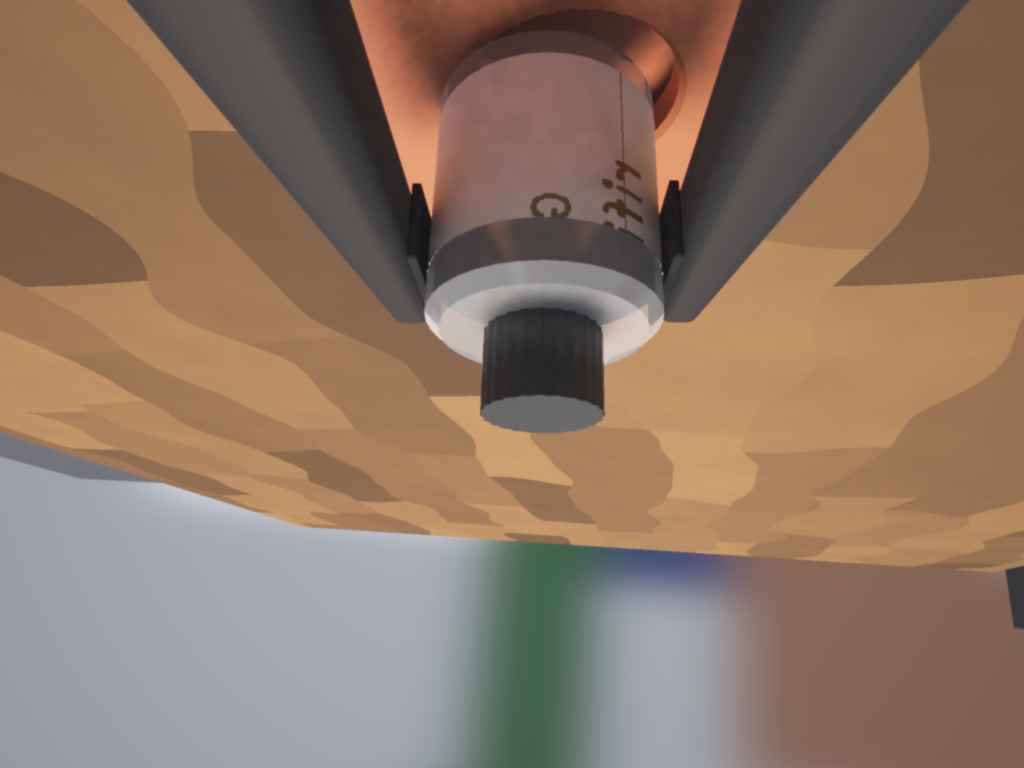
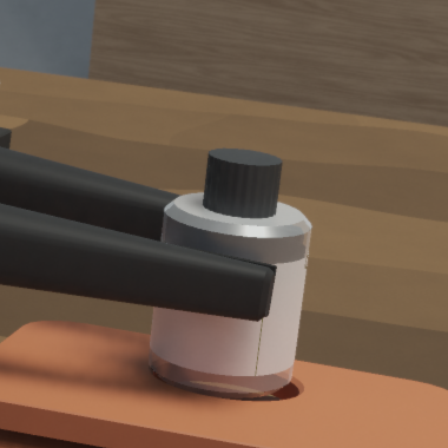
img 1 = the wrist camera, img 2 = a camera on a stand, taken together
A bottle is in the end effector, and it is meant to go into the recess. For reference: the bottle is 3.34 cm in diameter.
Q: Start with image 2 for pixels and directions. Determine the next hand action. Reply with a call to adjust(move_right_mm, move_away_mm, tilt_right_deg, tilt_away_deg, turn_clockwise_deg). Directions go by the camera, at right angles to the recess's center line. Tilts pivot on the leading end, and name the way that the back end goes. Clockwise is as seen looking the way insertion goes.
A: adjust(1.8, 3.9, 1, 4, 0)
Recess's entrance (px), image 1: (571, 105)
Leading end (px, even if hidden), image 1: (546, 107)
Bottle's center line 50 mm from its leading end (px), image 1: (542, 402)
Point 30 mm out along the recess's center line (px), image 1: (584, 268)
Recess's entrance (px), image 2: (226, 377)
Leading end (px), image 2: (219, 376)
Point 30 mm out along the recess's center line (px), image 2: (244, 252)
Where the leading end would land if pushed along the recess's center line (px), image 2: (218, 380)
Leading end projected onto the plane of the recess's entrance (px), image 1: (545, 101)
